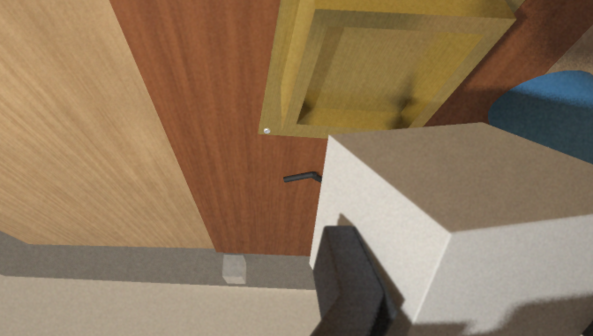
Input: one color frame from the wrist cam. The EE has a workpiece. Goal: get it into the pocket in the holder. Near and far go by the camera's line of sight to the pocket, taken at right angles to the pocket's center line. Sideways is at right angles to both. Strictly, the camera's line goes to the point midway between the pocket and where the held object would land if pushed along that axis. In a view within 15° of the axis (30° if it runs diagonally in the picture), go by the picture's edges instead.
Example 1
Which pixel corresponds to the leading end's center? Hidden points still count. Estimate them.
[388, 198]

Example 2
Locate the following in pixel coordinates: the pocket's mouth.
[373, 87]

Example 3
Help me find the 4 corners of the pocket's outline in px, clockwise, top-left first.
[328, 26], [484, 34], [405, 131], [296, 124]

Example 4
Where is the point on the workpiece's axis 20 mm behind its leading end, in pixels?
[429, 235]

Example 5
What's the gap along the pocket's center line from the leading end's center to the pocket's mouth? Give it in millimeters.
49.4 mm

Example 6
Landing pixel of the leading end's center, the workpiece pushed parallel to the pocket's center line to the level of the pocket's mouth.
[366, 94]

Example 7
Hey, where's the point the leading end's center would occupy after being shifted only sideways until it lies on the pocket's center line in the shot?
[397, 193]

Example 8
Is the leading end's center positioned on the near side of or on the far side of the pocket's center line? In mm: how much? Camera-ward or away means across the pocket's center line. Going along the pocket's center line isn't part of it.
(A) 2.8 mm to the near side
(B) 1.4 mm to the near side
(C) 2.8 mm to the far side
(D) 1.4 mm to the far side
C

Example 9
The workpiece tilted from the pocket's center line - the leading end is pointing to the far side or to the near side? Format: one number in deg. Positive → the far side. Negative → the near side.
+22

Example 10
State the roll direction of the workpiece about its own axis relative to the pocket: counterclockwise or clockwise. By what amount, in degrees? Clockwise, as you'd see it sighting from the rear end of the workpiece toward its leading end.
0°

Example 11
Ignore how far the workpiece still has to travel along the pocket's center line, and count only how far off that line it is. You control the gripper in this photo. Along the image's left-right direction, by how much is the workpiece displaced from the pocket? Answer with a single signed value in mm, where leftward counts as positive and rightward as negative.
+3.0 mm

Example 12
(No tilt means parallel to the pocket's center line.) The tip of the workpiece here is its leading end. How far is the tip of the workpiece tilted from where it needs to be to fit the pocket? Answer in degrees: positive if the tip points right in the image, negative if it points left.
-26°
